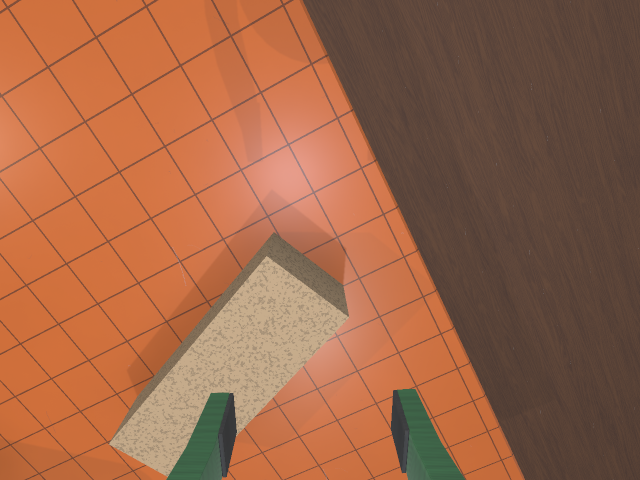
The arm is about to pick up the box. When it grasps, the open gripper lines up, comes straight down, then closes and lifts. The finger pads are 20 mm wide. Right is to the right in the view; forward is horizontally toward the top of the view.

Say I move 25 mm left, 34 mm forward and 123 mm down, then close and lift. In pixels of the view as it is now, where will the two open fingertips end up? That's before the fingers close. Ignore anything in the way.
[227, 240] and [322, 239]

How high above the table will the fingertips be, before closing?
22 mm

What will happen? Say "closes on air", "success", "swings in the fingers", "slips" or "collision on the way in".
slips

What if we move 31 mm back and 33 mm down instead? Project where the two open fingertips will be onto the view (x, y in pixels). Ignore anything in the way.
[250, 416] and [376, 413]

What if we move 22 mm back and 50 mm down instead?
[254, 378] and [371, 376]
